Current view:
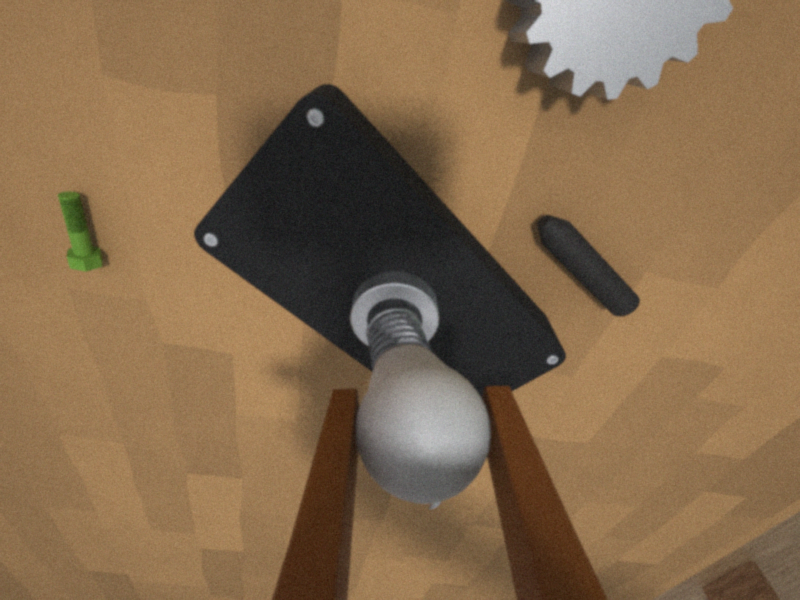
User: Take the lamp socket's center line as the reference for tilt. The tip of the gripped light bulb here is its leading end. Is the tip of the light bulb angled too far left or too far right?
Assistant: Too far left

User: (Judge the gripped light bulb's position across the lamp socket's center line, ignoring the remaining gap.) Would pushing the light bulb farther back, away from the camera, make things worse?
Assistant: No
